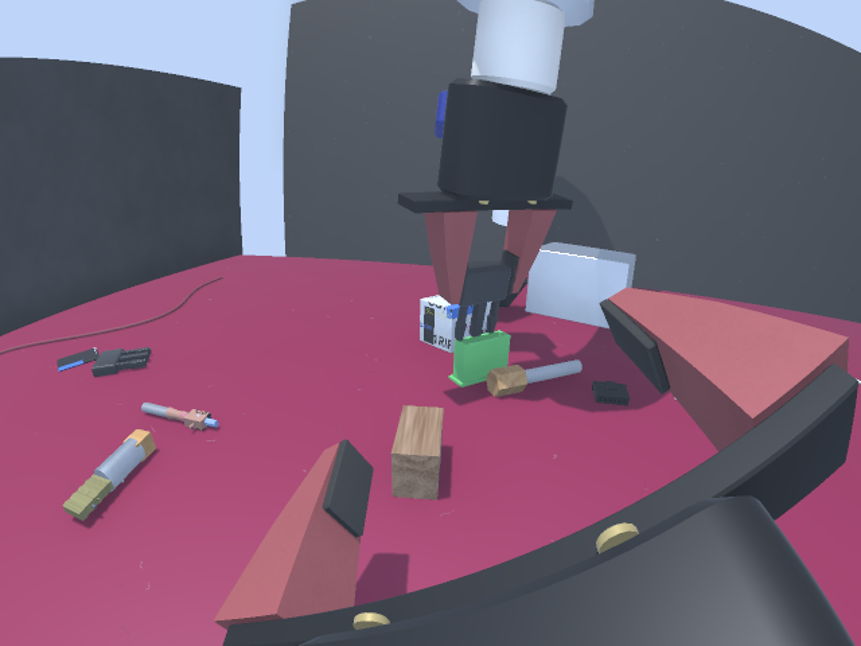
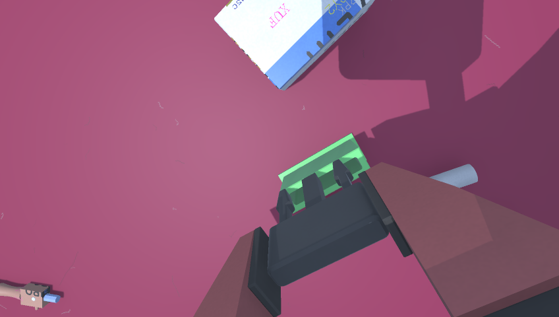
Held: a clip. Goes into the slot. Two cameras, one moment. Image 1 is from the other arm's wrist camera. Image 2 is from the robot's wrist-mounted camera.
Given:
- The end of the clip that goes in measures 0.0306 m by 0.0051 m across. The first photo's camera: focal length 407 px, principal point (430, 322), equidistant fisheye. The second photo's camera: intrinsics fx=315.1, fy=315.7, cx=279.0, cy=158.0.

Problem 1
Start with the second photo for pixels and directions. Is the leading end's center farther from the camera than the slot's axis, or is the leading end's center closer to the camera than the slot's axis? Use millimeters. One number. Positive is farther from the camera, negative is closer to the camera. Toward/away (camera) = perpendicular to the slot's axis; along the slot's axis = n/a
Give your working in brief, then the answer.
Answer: The second photo: leading end at (311, 180), slot at (325, 181)
The first photo: leading end at (474, 334), slot at (483, 337)
Let g be the gap along the axis, d the offset away from the second photo's camera, and s the offset to the right in the second photo
s ≈ -5.4 mm
In the second photo it looks -1.7 mm out along the axis: 0.27 g + 0.96 d + 0.07 s = -1.7
In the first photo it looks 1.0 mm out along the axis: 0.94 g - 0.33 d + 0.11 s = 1.0
Solving: g = 1.1 mm, d = -1.7 mm
So: -1.7
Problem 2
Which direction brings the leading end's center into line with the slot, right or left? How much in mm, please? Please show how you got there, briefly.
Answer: Leading end at (311, 180), slot at (325, 181)
Gap along the axis ≈ 1.1 mm
Pushed straight in, it lands at (311, 179)
Its miss has a component of 13.4 px left
Scale that way ≈ 2.51 px/mm
Offset = 13.4 / 2.51 = 5.3 mm
So: 5.3 mm right
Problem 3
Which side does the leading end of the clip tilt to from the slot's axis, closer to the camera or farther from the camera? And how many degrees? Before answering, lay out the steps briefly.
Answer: If it were straight, the clip would be seen about 15° from end-on
It's seen about 27° from end-on
Its rear end leans 27 - 15 = 12° farther from the camera, so its leading end points closer to the camera
So: 12° closer
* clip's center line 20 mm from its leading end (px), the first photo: (479, 306)
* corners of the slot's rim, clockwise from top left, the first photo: (460, 339), (499, 331), (505, 334), (466, 342)
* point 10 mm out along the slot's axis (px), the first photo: (484, 322)
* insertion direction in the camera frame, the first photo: [-0.03, 0.95, 0.33]
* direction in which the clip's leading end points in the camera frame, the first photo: [-0.10, 0.86, 0.50]
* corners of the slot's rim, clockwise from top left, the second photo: (288, 194), (356, 156), (363, 168), (295, 205)
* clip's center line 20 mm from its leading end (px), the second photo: (316, 206)
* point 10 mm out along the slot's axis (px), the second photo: (326, 188)
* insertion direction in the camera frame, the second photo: [0.08, -0.19, 0.98]
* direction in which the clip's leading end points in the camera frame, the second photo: [0.00, -0.38, 0.93]
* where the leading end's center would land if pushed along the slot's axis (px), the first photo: (474, 336)
